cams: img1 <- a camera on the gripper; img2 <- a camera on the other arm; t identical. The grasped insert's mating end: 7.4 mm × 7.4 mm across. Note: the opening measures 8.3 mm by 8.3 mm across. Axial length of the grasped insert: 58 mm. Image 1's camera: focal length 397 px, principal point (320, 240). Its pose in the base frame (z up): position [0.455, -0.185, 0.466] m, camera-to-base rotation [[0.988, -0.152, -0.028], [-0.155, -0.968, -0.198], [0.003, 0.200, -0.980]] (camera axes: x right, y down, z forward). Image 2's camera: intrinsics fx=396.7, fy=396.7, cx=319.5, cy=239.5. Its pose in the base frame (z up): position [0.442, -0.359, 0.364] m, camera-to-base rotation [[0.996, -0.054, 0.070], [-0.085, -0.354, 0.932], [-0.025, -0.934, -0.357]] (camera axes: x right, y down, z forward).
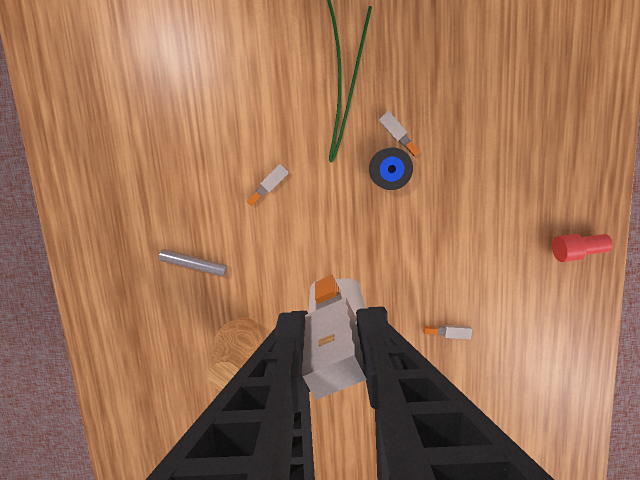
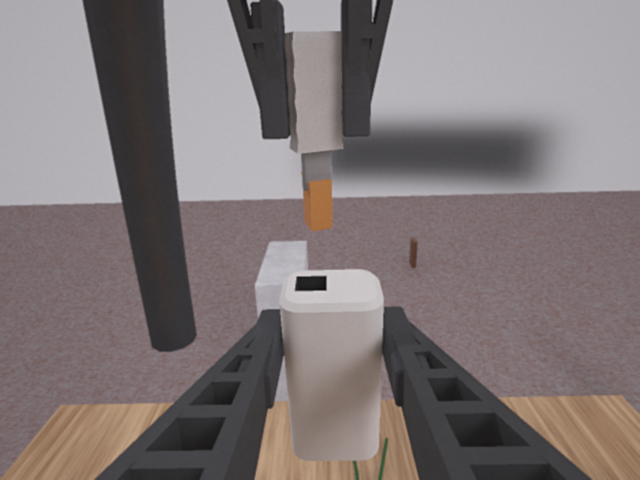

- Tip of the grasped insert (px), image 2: (318, 226)
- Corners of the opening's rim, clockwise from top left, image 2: (297, 276), (326, 275), (326, 290), (295, 291)

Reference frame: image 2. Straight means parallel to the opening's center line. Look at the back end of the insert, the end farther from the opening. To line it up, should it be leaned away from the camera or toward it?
Away

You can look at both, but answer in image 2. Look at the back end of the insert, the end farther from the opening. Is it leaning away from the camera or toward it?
Toward it
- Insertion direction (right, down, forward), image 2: [0.03, 0.92, 0.39]

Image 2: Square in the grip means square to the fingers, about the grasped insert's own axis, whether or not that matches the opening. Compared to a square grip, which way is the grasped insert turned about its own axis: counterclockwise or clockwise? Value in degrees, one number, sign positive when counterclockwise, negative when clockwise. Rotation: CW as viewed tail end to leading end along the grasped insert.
21.8
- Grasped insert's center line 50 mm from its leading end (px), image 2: (313, 65)
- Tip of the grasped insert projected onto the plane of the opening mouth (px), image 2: (318, 242)

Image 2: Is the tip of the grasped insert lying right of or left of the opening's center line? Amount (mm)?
Right, 2.9 mm

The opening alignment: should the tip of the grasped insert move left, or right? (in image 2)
Left
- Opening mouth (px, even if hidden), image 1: (326, 344)
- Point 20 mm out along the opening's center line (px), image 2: (307, 215)
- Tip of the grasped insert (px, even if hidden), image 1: (327, 285)
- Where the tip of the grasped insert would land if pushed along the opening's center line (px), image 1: (327, 280)

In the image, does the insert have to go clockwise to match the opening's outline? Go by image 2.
Yes.

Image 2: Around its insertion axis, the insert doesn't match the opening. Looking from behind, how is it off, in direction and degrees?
Counter-clockwise by 21.8°
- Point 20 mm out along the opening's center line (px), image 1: (327, 371)

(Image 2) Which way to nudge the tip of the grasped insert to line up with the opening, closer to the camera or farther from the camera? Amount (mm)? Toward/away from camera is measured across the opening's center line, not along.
Closer, 28.2 mm

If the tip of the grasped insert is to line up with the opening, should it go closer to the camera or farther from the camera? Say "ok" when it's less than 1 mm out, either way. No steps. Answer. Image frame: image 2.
Closer
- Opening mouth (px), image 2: (311, 283)

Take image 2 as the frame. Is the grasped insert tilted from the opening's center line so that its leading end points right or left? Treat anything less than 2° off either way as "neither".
neither
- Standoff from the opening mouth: 6.0 mm

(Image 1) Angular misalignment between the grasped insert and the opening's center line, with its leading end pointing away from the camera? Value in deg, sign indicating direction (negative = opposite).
-2.3

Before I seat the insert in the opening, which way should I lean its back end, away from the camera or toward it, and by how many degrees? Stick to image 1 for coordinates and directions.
Toward the camera, by 2.3 degrees.
